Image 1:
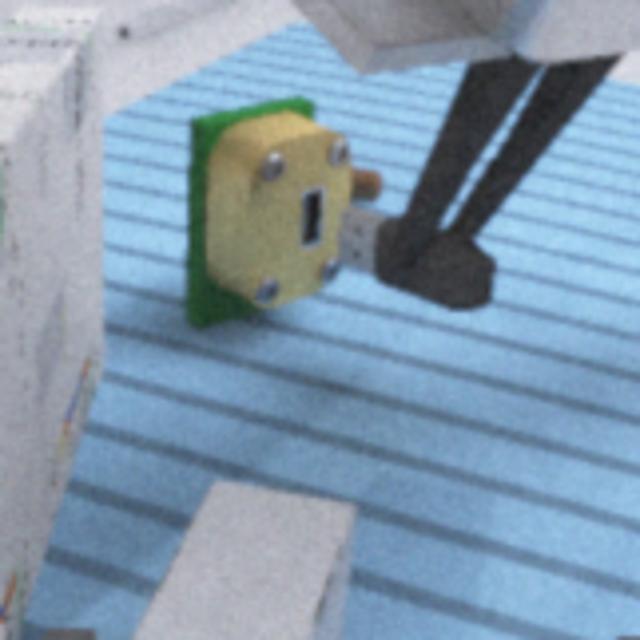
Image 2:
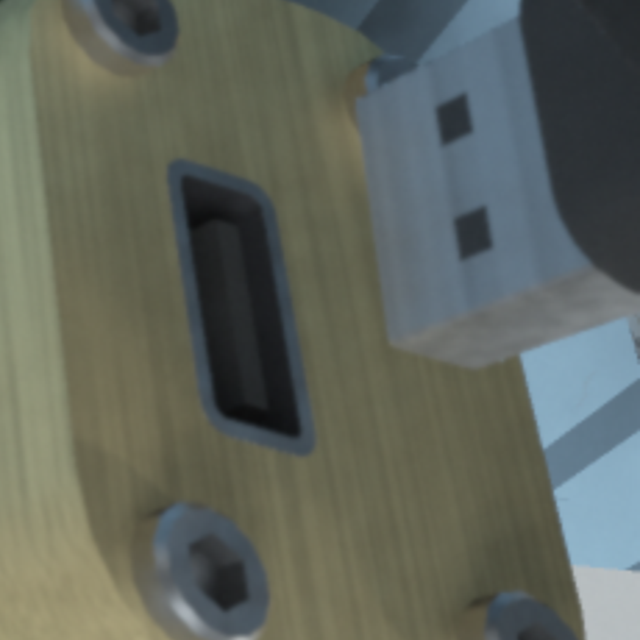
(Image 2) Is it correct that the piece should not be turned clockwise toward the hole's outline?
Yes
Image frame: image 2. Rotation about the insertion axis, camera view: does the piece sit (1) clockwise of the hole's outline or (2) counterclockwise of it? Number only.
1
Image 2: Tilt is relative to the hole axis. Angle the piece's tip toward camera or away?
toward
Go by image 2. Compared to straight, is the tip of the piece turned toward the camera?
No
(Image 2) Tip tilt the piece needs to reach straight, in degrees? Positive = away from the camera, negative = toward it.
-6°
